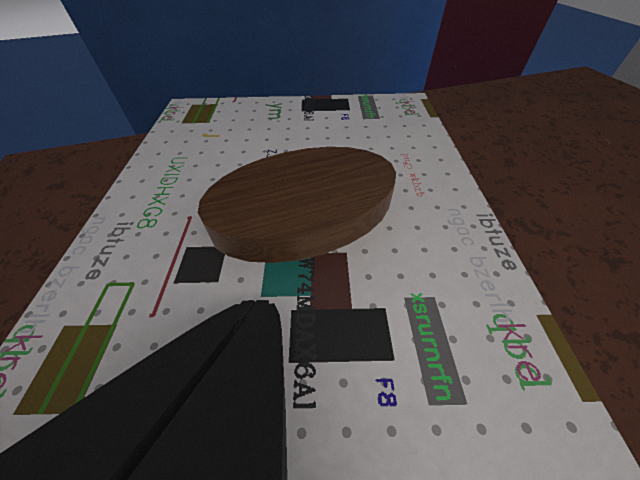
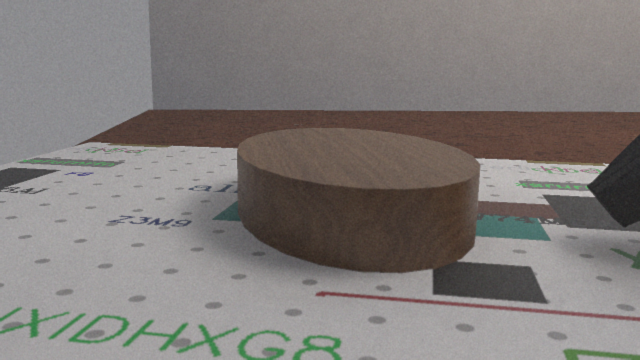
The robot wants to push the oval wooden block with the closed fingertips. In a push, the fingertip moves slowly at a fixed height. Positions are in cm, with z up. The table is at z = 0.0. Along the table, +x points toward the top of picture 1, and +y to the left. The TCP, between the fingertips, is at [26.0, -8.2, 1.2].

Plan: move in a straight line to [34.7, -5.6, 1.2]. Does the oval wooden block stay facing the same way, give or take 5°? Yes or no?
No
